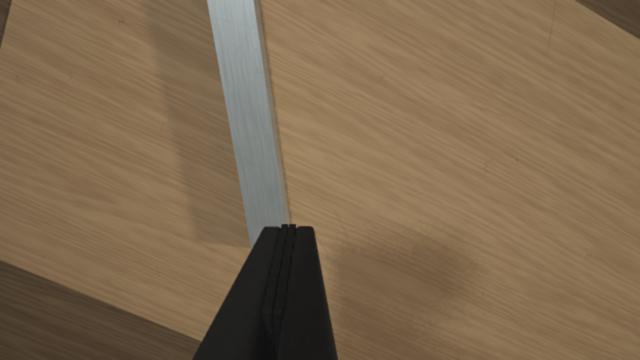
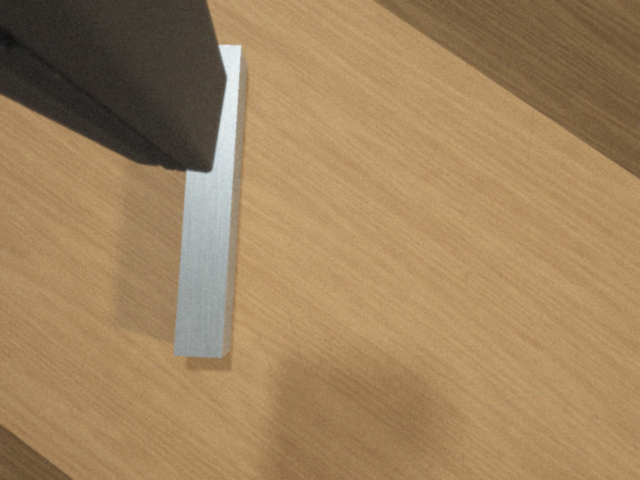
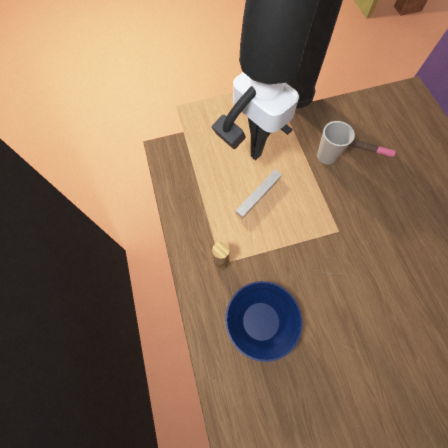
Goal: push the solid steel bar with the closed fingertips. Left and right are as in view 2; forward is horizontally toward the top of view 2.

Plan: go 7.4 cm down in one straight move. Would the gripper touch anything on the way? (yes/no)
no
